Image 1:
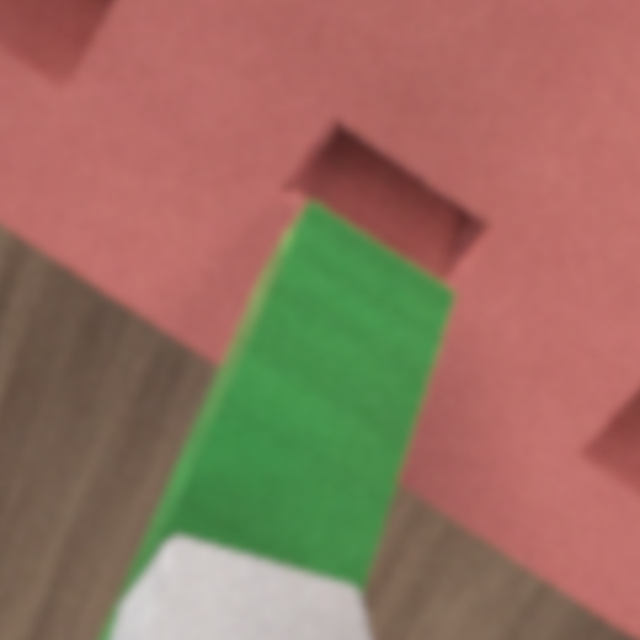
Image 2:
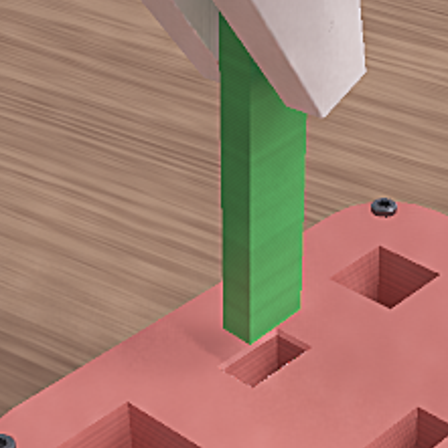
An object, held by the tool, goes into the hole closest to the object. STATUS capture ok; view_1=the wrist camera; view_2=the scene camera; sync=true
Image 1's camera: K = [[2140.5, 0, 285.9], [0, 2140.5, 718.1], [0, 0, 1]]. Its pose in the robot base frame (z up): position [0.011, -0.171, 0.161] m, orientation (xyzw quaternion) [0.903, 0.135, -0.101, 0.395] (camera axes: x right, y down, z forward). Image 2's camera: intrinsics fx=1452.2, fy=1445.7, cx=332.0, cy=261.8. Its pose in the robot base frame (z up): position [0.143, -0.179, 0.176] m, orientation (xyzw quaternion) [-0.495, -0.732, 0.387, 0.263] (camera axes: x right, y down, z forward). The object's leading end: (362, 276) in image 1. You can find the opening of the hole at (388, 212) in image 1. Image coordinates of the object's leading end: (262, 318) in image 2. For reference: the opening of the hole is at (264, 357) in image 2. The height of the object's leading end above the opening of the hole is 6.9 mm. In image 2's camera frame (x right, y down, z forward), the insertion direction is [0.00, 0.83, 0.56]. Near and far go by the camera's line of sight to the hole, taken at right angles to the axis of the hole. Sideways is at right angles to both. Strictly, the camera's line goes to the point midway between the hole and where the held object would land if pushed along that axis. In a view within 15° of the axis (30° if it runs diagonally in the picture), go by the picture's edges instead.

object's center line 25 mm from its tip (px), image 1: (265, 531)
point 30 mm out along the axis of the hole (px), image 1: (239, 519)
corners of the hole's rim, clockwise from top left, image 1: (336, 128), (486, 231), (437, 293), (290, 194)
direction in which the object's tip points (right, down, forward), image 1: [0.22, -0.66, 0.71]
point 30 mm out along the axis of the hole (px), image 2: (259, 173)
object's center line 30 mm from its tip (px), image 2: (263, 137)
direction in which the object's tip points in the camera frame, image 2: [-0.04, 0.78, 0.63]
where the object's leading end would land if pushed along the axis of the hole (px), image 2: (263, 357)
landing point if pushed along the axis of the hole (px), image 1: (391, 214)
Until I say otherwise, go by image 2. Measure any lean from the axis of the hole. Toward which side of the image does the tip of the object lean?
Left
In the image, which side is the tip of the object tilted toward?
Left
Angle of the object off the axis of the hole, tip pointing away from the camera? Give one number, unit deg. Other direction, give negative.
4.6
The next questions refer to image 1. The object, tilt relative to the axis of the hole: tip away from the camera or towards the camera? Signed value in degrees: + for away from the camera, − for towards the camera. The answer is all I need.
4.0
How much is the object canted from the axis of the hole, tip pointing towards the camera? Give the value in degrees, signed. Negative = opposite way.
-4.0
